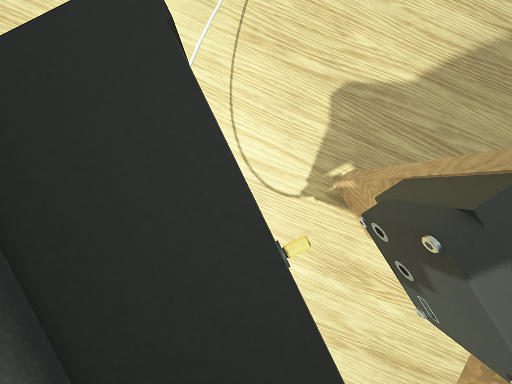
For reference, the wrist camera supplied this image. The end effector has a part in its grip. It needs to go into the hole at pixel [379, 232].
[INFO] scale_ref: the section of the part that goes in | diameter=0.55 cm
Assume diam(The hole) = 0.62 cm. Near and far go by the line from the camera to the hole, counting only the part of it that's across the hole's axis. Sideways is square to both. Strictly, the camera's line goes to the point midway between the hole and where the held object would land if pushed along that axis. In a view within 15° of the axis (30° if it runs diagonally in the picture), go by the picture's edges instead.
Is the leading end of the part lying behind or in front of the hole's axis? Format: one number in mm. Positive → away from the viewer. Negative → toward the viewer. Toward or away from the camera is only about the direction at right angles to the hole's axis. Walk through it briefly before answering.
Tip at (309, 241), hole at (379, 232)
Gap along the axis ≈ 33.2 mm
Pushed straight in, it lands at (378, 196)
Its miss has a component of 22.0 px toward the viewer
Scale that way ≈ 0.81 px/mm
Offset = 22.0 / 0.81 = 27.2 mm
Final answer: -27.2
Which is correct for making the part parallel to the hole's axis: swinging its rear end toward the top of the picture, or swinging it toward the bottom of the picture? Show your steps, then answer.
Tip at (309, 241)
10 mm back along its center line: (286, 252)
If it were straight, that would be at (288, 254)
The difference has a component of 2.8 px toward the top of the picture
At about 2.58 px/mm, that's 2.8 / 2.58 = 1.1 mm
Its rear end leans asin(1.1 / 10) = 6° that way, so its tip points toward the bottom of the picture
Final answer: down
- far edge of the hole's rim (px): (377, 233)
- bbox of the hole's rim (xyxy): [375, 227, 384, 237]
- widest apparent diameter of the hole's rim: 14 px
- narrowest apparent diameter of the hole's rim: 4 px
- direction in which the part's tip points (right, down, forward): [0.90, -0.44, -0.01]
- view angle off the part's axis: 84 deg
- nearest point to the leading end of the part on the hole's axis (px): (322, 268)
